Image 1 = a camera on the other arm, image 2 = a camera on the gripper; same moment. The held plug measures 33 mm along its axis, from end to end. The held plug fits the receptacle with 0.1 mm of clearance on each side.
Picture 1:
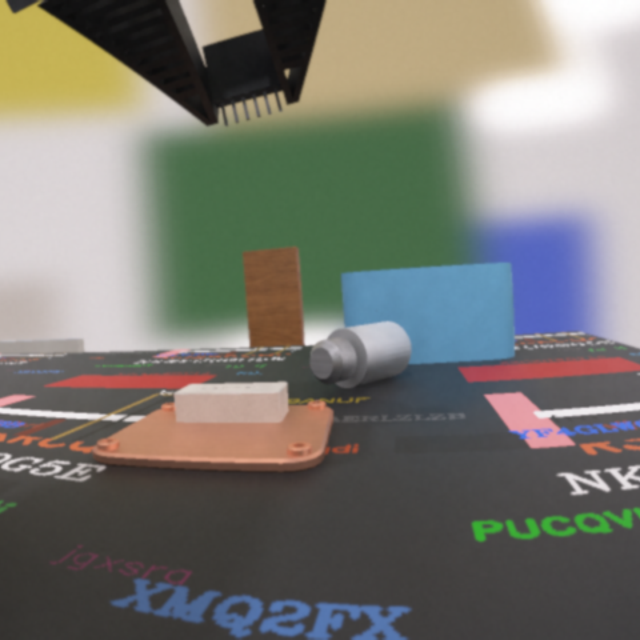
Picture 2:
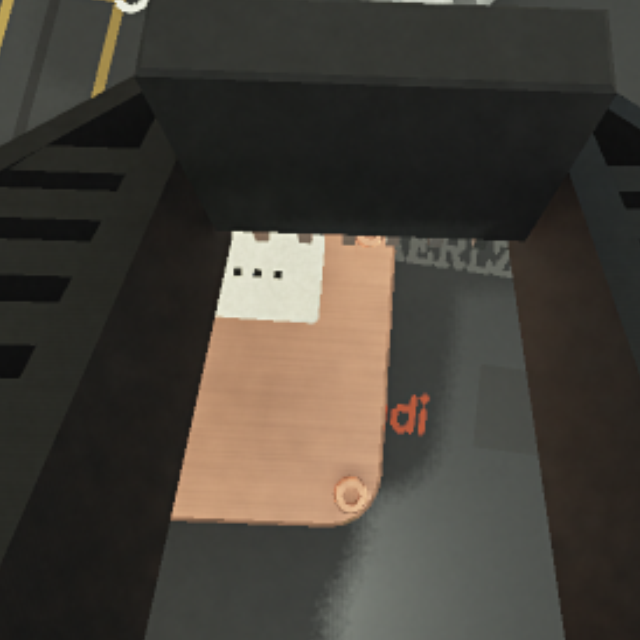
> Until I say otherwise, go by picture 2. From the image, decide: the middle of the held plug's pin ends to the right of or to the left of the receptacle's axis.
right
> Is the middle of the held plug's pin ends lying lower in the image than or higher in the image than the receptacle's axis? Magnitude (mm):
lower, 1.8 mm
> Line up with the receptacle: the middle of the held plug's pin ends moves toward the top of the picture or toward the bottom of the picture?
up
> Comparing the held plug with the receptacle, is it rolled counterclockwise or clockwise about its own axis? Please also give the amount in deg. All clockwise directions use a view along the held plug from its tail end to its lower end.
counterclockwise, 1 degree
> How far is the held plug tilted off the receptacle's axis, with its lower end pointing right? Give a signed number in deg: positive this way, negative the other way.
+7
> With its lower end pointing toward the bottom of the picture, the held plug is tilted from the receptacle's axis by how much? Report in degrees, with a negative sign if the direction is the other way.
+11
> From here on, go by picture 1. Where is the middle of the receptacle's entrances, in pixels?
(231, 387)
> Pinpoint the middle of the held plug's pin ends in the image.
(253, 117)
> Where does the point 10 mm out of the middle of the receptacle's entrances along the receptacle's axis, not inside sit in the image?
(229, 355)
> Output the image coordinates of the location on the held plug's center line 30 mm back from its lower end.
(235, 46)
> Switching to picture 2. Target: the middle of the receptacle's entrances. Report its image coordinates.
(227, 270)
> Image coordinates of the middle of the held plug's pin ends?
(370, 239)
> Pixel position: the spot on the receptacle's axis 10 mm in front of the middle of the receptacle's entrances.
(225, 267)
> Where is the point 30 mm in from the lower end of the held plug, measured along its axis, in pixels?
(376, 66)
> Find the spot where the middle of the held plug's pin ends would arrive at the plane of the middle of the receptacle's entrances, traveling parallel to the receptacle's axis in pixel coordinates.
(308, 282)
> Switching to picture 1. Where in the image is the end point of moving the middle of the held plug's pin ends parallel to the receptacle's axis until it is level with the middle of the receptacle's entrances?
(275, 387)
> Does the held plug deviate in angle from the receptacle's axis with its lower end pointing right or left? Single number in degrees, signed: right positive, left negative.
+5
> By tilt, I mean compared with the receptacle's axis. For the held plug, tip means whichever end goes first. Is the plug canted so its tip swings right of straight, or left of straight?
Right
